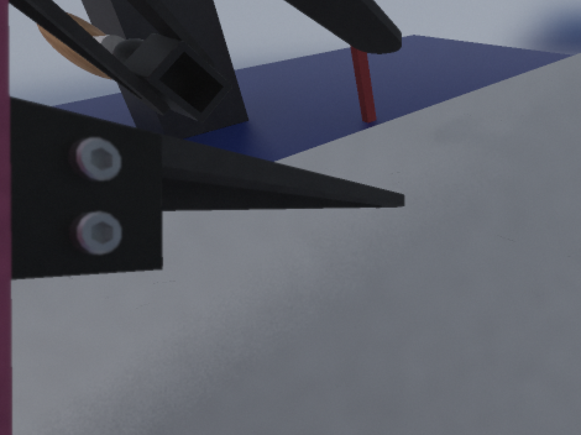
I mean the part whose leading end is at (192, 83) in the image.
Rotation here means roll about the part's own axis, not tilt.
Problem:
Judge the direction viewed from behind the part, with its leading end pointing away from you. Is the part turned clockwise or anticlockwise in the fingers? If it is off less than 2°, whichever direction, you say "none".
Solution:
clockwise

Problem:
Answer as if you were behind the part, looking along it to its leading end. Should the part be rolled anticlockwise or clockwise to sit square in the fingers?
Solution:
anticlockwise

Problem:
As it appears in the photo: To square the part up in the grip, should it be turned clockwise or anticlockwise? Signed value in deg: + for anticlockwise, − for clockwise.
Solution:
-5
